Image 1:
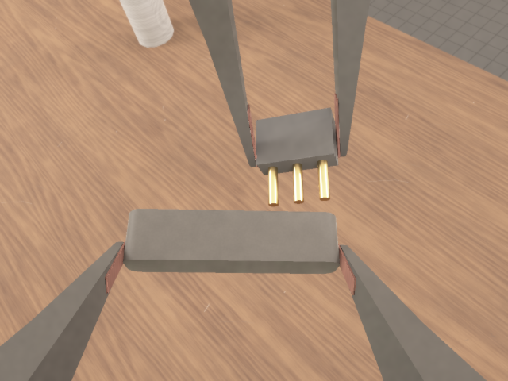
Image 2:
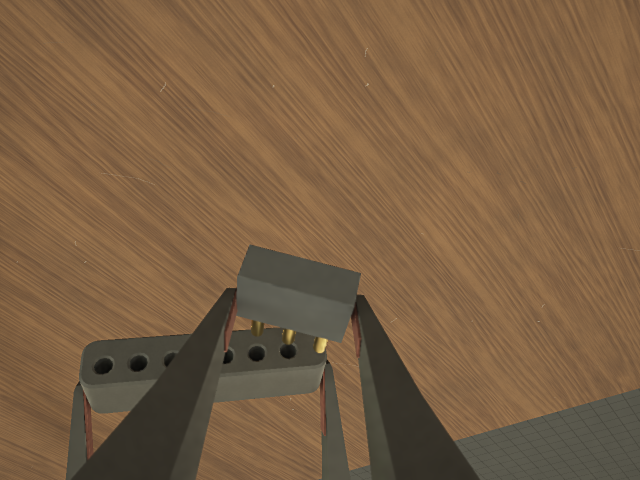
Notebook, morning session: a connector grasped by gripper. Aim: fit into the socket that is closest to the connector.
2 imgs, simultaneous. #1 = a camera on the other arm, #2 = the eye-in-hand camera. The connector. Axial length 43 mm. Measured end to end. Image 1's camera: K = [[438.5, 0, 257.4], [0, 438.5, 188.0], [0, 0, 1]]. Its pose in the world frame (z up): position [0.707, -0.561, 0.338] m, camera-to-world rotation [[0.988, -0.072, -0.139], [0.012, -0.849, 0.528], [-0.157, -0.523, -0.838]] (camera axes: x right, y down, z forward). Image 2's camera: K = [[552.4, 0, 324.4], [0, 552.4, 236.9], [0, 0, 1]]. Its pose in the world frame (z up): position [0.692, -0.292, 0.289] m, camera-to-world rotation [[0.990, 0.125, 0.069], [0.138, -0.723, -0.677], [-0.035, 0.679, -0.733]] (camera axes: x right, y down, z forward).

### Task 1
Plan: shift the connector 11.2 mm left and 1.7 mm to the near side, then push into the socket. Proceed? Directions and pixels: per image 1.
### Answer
No. Swing the connector's back end 2.7° to the far side, pivoting on its tip. Turn it 21.1° counterclockwise, as seen from its back end. Then make that move, and guide it straight in.

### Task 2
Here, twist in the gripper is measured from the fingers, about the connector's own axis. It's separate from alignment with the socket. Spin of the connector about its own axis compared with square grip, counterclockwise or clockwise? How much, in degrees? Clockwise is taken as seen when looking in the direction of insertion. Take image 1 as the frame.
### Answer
11.0° clockwise

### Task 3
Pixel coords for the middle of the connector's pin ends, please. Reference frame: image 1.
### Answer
[298, 202]

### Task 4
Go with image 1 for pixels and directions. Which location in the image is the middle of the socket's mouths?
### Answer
[274, 217]

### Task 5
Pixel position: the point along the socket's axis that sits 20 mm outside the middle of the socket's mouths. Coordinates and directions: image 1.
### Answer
[273, 177]

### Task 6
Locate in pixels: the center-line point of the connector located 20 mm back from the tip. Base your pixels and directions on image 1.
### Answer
[297, 162]

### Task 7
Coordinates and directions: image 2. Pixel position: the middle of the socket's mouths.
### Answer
[256, 352]

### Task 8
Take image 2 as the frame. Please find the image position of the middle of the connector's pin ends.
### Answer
[288, 338]

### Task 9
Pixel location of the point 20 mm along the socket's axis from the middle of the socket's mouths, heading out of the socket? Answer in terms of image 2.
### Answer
[259, 324]

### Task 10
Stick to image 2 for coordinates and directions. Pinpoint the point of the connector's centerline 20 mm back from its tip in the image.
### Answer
[293, 311]

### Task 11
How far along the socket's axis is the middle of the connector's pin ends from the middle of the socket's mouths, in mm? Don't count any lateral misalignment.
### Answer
7.9 mm

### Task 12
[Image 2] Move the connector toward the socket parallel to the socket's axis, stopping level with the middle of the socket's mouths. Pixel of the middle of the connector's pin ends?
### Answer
[286, 349]

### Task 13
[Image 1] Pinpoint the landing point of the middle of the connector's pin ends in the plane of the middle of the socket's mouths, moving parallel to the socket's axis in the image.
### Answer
[299, 218]

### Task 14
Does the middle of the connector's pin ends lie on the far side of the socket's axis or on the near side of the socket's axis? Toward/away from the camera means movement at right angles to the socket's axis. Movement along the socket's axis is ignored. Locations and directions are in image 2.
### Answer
Far side

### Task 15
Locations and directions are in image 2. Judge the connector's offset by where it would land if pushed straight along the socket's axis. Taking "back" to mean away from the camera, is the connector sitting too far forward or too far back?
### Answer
too far back
